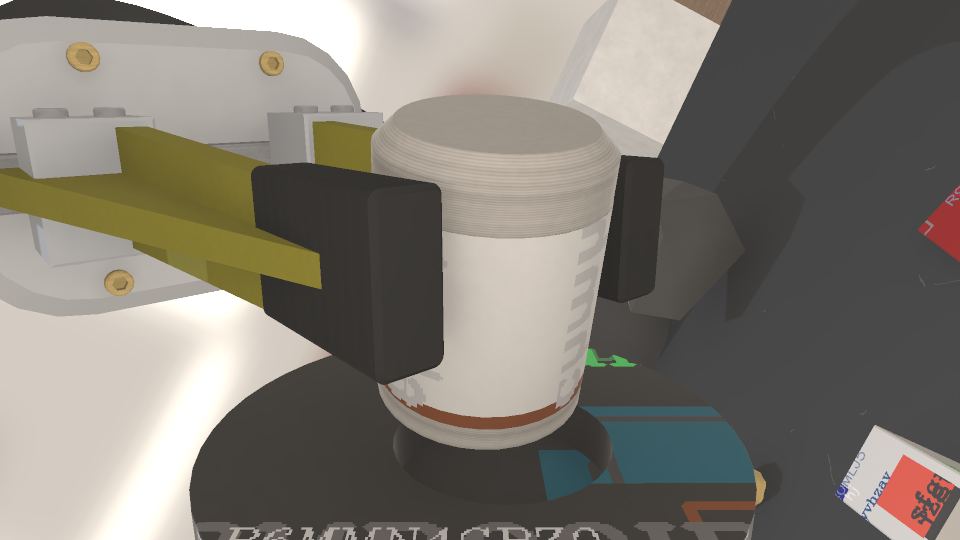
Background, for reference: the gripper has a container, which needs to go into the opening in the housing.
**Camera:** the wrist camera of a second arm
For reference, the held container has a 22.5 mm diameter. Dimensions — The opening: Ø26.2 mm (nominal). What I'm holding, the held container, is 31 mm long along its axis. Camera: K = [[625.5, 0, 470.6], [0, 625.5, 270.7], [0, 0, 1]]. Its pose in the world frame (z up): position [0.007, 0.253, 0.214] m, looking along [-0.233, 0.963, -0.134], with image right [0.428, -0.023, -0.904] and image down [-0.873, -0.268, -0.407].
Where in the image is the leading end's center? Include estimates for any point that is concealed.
x=477, y=389
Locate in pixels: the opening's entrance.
x=502, y=436
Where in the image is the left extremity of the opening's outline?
x=394, y=435
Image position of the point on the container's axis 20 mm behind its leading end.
x=489, y=230
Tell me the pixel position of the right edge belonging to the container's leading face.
x=559, y=394
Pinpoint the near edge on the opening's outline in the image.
x=503, y=504
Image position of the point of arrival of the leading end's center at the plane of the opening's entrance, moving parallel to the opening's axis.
x=477, y=448
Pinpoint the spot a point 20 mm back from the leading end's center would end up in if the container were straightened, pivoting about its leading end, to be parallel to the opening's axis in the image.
x=478, y=215
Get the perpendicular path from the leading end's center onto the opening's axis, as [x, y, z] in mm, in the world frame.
[1.3, 2.4, -2.7]
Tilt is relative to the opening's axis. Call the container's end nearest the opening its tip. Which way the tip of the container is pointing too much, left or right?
It points too much to the left.
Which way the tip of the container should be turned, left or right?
It should be turned to the right.
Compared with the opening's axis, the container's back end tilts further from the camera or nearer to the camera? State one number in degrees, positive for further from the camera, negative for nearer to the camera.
-13.7
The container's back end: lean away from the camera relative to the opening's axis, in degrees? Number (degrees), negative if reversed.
-13.7
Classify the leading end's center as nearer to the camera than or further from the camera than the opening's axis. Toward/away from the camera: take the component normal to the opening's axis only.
Nearer
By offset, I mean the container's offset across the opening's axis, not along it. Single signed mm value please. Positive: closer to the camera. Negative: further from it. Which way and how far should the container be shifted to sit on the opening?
-2.6
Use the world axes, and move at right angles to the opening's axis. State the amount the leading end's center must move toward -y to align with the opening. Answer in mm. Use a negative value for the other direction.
-2.4
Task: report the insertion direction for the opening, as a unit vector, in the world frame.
[-0.90, 0.00, -0.43]
